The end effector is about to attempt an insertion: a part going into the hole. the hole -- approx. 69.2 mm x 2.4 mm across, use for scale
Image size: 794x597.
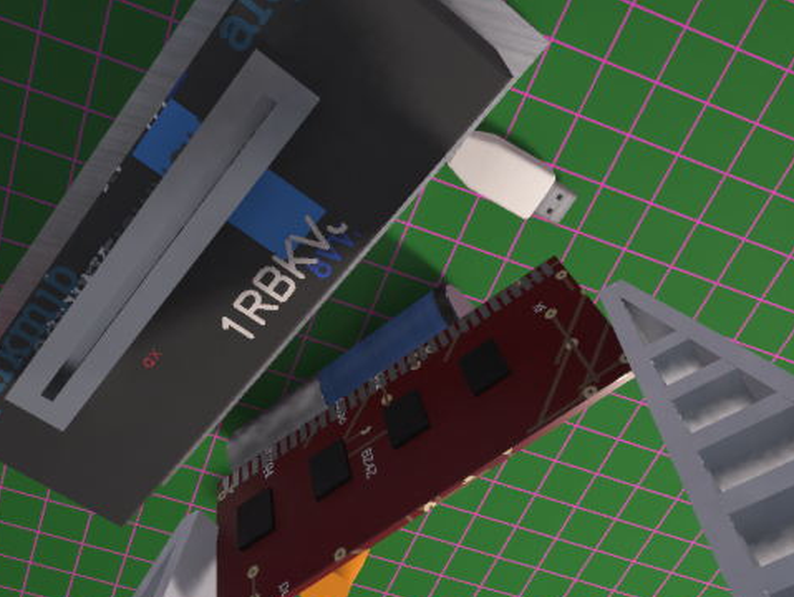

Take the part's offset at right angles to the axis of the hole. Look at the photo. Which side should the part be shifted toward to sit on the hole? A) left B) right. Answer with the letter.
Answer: A
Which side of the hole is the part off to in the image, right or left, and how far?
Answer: Right, 41.8 mm
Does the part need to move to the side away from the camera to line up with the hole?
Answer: No
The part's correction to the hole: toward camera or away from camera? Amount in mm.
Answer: Toward camera, 5.0 mm.
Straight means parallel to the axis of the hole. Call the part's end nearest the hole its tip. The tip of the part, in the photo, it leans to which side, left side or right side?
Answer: left
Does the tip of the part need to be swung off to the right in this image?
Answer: Yes.
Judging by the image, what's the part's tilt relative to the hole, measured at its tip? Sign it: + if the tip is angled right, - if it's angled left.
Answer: -11.4°
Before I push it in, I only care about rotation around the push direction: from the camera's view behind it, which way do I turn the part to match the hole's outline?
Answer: Counterclockwise
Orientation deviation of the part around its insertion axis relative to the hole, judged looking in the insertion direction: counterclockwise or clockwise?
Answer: clockwise
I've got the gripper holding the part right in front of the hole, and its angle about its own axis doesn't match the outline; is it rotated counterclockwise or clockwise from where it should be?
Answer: It's rotated 17.3° clockwise from where it should be.
